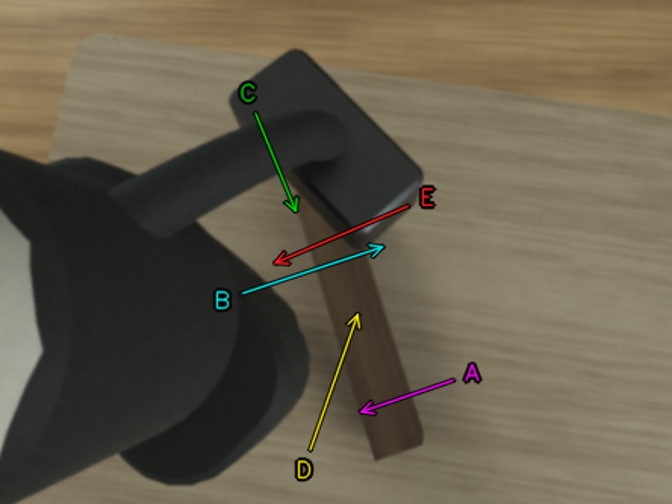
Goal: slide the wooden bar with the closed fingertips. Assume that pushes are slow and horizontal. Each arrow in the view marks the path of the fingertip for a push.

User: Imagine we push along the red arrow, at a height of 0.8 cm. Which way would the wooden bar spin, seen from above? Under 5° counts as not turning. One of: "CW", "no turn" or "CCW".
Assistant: CCW
